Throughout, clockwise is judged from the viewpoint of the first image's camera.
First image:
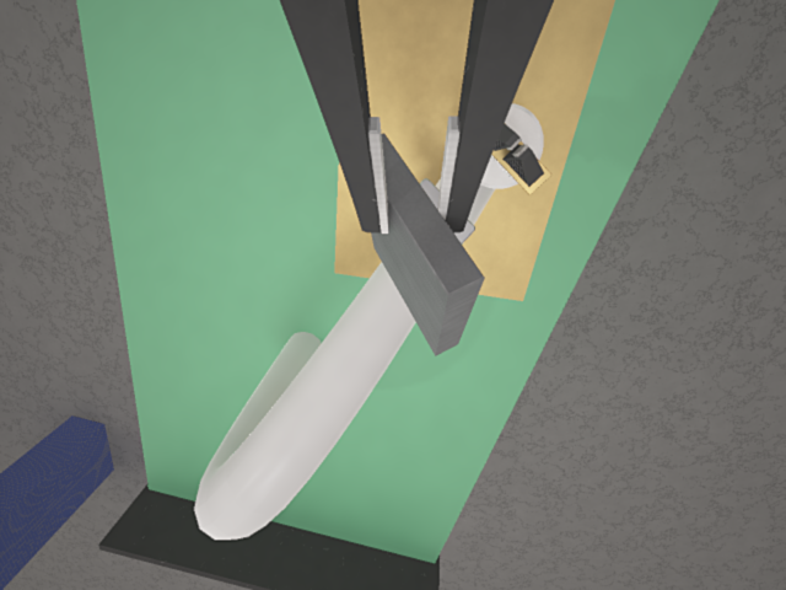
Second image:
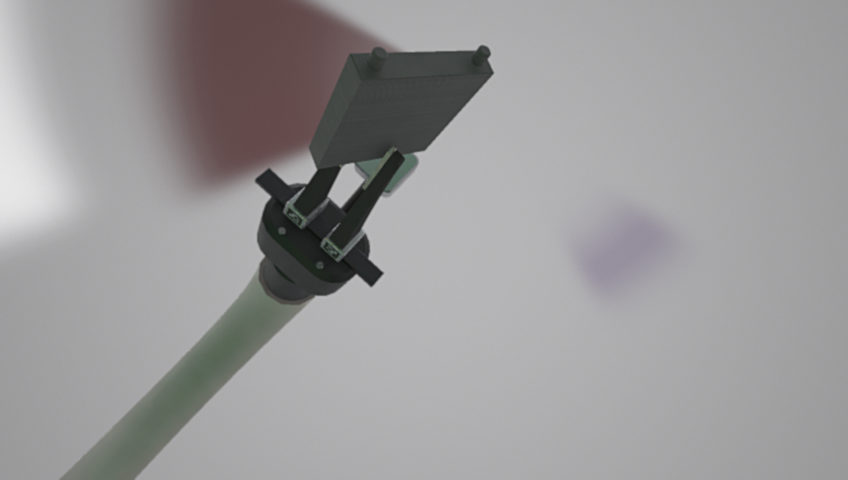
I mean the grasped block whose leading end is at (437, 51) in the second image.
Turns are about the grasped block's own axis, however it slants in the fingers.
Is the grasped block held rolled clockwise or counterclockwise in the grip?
counterclockwise
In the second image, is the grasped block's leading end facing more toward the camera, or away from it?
toward
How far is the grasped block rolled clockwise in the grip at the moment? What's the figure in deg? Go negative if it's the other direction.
-29
